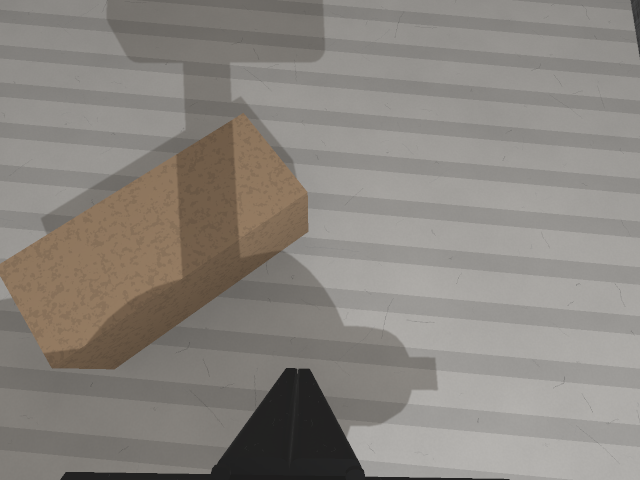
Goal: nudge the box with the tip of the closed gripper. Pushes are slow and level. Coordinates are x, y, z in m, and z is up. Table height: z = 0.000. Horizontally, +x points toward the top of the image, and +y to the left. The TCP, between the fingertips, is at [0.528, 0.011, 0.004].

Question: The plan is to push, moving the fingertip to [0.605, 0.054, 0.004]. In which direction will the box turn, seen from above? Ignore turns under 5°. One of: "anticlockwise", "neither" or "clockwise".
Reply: anticlockwise

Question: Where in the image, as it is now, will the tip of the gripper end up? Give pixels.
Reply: [204, 194]

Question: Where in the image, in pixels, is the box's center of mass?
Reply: [176, 246]

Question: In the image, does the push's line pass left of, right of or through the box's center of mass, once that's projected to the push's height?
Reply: Right of it
